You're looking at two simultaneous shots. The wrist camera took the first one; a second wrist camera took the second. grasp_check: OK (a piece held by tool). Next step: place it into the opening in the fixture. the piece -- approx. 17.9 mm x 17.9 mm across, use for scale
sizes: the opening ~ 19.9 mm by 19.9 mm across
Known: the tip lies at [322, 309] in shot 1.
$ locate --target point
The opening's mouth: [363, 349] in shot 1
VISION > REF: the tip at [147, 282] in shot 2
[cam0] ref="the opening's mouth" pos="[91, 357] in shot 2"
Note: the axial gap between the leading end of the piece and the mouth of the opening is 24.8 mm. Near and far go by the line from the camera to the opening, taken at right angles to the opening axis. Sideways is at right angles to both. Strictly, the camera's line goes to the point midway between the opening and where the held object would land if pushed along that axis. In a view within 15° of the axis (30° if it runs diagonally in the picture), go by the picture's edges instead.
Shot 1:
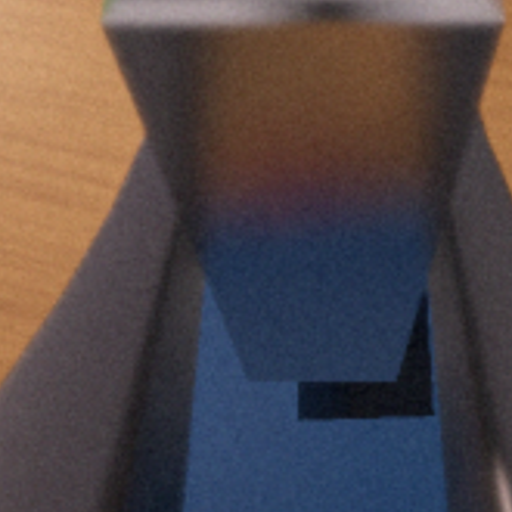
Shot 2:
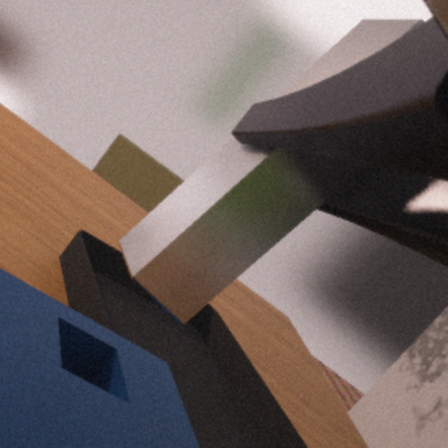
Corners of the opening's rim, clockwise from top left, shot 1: [299, 288], [426, 280], [433, 416], [297, 420]
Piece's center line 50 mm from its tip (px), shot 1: [315, 136]
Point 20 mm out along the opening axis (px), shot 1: [339, 315]
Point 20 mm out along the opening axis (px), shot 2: [139, 298]
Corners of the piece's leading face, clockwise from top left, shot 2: [119, 246], [160, 285], [178, 322], [131, 279]
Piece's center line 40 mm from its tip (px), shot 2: [273, 170]
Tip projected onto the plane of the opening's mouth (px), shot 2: [88, 356]
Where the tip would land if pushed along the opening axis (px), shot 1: [355, 353]
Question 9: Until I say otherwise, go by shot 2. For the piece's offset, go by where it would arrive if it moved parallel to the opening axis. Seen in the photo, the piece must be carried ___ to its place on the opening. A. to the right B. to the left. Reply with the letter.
A
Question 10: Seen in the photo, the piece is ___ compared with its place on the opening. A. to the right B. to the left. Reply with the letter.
B
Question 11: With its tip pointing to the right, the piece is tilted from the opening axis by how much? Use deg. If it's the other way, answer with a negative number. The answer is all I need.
-9
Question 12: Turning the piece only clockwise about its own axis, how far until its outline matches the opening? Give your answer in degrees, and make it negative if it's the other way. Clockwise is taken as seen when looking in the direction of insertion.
0
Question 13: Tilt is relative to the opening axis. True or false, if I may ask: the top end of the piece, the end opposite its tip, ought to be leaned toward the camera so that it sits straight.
True
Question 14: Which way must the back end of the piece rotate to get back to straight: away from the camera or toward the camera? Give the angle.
Toward the camera, 5°
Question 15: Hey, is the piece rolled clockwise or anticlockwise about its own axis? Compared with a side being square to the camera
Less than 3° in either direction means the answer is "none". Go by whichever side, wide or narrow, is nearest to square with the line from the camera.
Anticlockwise
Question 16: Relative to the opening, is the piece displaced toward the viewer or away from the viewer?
Toward the viewer
